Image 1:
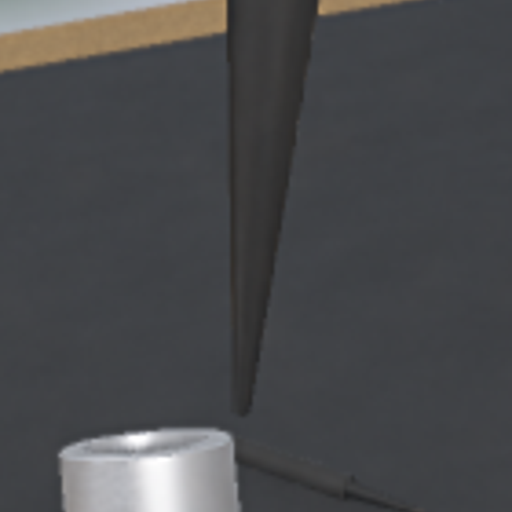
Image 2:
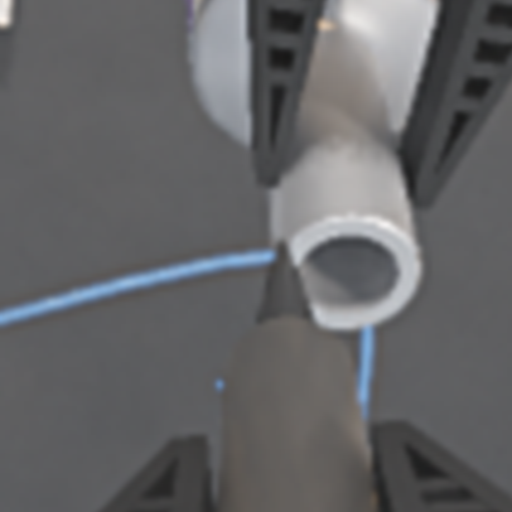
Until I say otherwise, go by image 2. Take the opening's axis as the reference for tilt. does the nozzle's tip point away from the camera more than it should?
yes
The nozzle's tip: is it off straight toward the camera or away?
Away, by 21.7°.
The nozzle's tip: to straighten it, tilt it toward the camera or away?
Toward, by 21.7°.
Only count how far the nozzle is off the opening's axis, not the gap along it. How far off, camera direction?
8.8 mm too close to the camera.
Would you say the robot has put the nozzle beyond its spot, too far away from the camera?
No
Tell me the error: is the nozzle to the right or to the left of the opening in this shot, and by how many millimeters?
To the left, 8.2 millimeters
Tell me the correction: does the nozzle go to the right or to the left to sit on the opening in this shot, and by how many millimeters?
To the right, 8.2 millimeters
